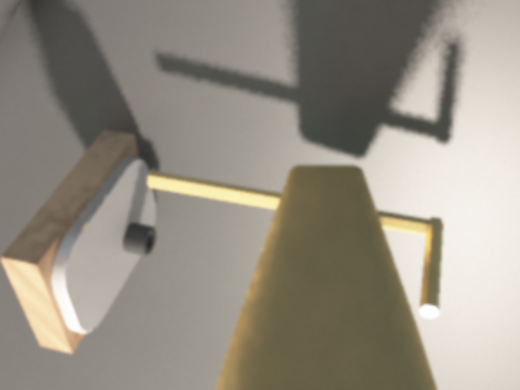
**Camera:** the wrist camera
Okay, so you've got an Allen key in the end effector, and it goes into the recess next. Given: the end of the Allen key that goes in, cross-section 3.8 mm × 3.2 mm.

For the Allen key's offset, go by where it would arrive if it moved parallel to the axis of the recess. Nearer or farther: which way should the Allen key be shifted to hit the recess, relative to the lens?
Farther

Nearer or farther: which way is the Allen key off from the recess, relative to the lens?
Nearer

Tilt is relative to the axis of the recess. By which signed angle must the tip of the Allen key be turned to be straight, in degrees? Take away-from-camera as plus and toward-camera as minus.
+4°

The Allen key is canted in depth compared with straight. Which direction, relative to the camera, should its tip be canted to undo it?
Away from the camera

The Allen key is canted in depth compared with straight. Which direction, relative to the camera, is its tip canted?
Toward the camera

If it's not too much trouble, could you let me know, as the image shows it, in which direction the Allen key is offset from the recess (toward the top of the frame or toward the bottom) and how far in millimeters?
Toward the top of the frame, 14.5 mm

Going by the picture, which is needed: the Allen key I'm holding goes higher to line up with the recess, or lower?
lower

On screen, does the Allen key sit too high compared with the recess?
Yes
